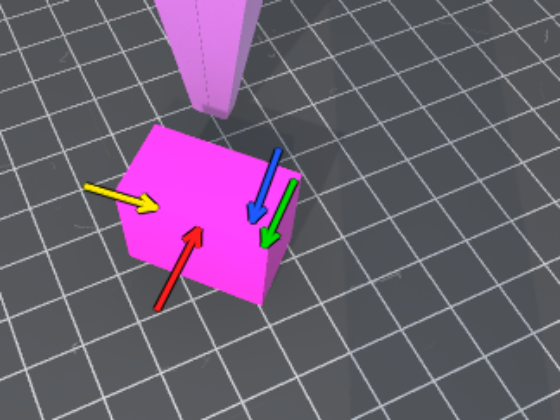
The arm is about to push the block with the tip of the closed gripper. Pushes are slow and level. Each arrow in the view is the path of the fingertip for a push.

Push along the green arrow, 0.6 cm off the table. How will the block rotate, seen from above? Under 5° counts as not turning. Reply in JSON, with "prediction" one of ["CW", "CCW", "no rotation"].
{"prediction": "CW"}
